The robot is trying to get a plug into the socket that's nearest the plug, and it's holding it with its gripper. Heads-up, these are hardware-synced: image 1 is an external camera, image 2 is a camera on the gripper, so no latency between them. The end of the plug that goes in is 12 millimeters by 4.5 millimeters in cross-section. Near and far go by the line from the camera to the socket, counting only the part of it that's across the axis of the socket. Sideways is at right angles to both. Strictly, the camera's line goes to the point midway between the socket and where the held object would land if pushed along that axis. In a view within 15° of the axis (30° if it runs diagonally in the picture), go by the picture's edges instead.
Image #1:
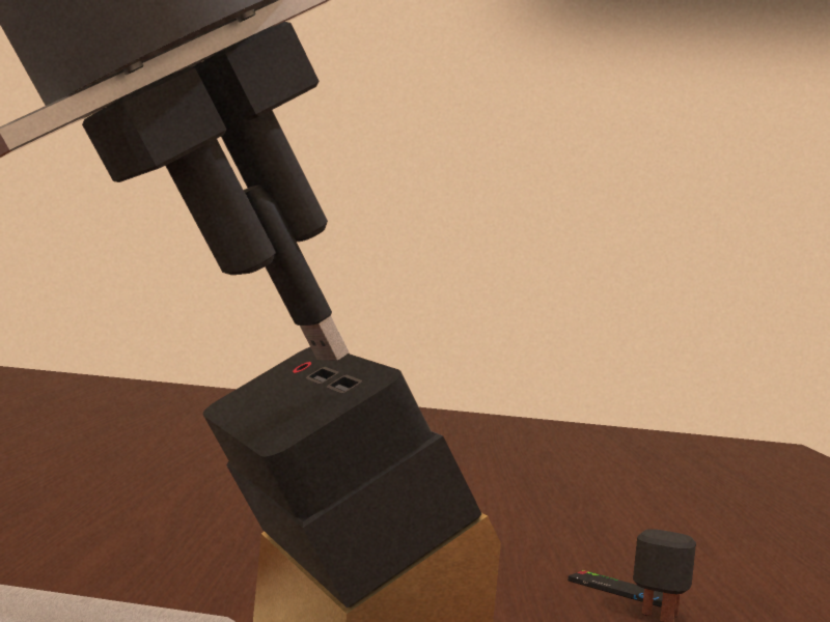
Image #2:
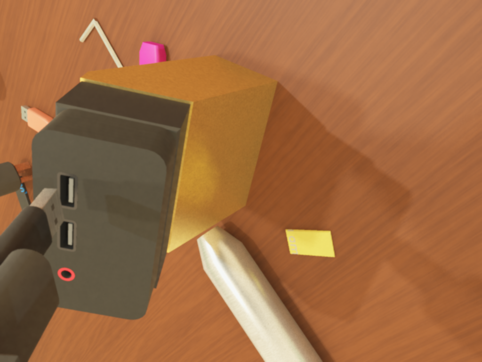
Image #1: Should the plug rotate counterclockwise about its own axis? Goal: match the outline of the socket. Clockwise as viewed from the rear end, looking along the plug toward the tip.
No
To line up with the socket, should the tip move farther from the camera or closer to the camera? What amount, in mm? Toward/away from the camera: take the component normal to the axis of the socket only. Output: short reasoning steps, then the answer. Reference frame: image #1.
Image #1: tip at (333, 356), socket at (344, 384)
Image #2: tip at (54, 204), socket at (67, 191)
Let g be the gap along the axis, d the offset away from image #1's camera, and s the offset to the right in image #1
s ≈ 0.8 mm
In image #1 it looks 8.1 mm out along the axis: 0.96 g + 0.29 d = 8.1
In image #2 it looks 5.5 mm out along the axis: 0.63 g + 0.76 d + 0.19 s = 5.5
Solving: g = 8.4 mm, d = 0.1 mm
So: 0.1 mm closer
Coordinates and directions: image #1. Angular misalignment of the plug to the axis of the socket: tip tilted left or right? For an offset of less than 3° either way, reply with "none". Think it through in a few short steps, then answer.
Tip at (333, 356)
50 mm back along its center line: (249, 195)
If it were straight, that would be at (249, 195)
The difference has a component of 0.0 px left
At about 3.78 px/mm, that's 0.0 / 3.78 = 0.0 mm
Its rear end leans asin(0.0 / 50) = 0° that way
So: none
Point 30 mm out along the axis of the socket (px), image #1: (295, 290)
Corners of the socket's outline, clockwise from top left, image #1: (329, 385), (343, 376), (359, 382), (344, 391)
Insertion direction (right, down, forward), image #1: [0.42, 0.87, 0.26]
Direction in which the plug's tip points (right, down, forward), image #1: [0.42, 0.87, 0.26]
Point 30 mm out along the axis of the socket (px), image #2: (25, 246)
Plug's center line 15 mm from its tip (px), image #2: (33, 232)
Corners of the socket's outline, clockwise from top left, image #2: (60, 174), (75, 177), (74, 207), (60, 204)
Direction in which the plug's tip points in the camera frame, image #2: [0.03, -0.49, 0.87]
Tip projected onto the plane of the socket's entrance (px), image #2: (65, 190)
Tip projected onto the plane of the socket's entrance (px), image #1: (346, 382)
